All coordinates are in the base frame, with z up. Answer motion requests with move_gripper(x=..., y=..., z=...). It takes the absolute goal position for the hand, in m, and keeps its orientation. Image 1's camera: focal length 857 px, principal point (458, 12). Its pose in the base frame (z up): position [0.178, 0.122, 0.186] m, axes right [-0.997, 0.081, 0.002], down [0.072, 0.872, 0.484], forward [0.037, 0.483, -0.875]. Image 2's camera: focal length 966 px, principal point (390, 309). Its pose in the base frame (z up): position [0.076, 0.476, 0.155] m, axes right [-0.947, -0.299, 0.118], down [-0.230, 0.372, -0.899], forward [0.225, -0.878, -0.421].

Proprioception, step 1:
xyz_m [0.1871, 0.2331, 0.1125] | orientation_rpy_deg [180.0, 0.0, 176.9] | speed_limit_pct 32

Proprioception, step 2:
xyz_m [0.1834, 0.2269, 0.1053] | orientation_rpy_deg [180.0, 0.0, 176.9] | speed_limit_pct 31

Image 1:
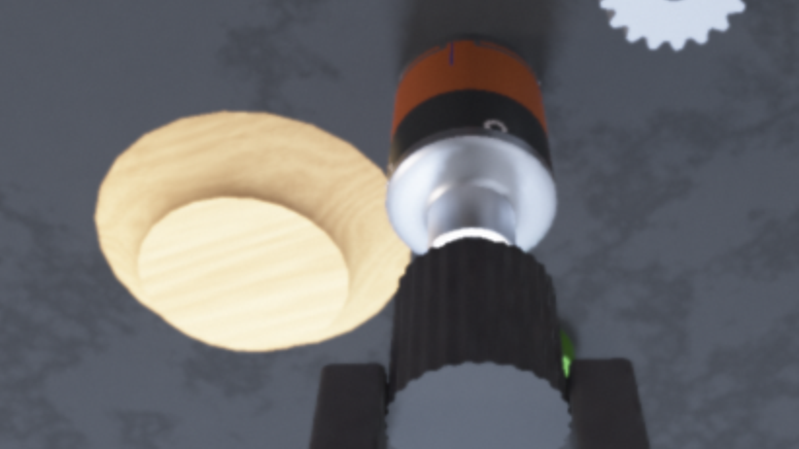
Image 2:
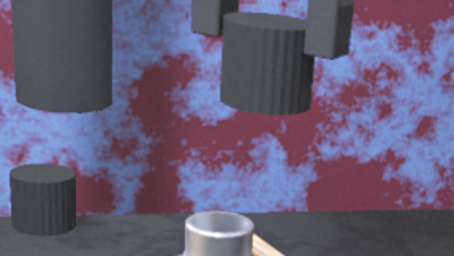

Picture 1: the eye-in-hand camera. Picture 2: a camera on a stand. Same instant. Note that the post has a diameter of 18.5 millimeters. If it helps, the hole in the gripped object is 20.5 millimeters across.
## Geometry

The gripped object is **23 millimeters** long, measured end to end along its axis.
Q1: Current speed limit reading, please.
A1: 31%
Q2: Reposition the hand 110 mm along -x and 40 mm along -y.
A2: move_gripper(x=0.0734, y=0.1869, z=0.1053)
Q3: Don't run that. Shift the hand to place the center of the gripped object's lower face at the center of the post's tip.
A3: move_gripper(x=0.1850, y=0.2489, z=0.0762)
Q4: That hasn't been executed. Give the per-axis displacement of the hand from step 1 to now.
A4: [-0.0037, -0.0062, -0.0072]
